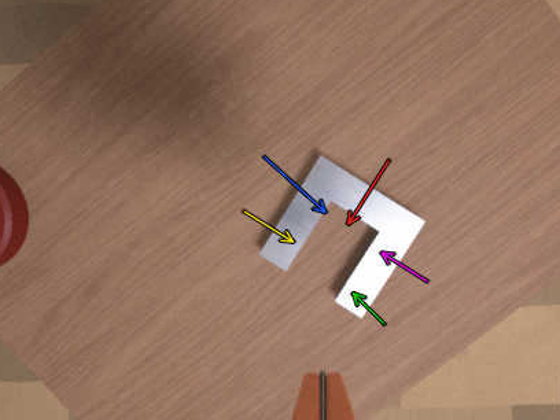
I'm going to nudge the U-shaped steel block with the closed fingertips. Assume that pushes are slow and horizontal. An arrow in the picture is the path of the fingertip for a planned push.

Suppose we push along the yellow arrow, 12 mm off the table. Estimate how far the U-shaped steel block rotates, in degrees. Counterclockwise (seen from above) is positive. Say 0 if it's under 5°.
12
